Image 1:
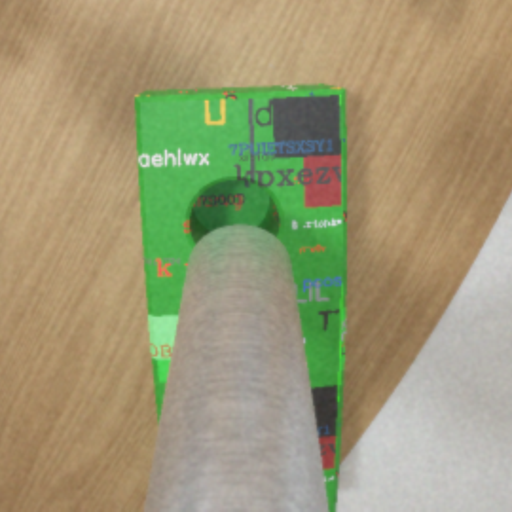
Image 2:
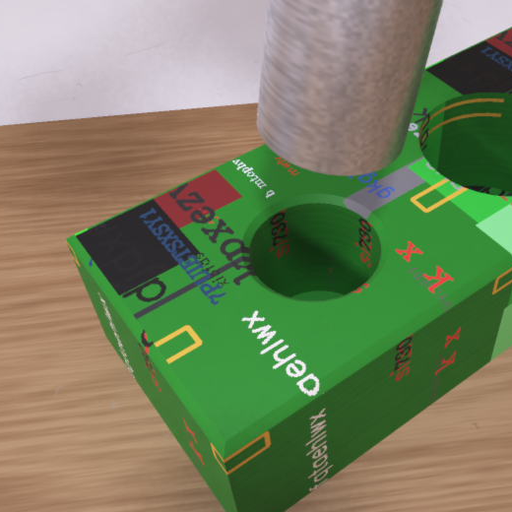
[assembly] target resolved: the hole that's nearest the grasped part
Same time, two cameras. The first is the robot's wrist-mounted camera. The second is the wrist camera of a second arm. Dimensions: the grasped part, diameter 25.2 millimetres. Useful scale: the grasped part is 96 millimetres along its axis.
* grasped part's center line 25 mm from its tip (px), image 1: (238, 330)
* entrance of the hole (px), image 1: (234, 224)
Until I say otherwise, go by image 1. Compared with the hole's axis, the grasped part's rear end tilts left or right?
left
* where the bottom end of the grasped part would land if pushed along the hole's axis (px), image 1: (234, 239)
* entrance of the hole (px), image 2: (315, 244)
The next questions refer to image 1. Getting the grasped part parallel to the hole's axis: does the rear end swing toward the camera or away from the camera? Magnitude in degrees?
9° toward
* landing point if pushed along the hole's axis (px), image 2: (333, 234)
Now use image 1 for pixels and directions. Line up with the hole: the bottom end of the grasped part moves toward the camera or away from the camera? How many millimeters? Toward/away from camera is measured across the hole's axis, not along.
4 mm toward
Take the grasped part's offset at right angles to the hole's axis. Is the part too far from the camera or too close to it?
Too far from the camera, by 4 mm.
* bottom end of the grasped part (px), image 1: (239, 270)
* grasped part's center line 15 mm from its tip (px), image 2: (345, 47)
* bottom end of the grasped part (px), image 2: (331, 127)
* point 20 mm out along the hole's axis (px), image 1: (238, 246)
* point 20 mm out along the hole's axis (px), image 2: (311, 165)
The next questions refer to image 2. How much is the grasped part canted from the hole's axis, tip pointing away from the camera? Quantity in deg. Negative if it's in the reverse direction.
-3
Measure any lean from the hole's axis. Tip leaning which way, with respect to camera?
Toward the camera.
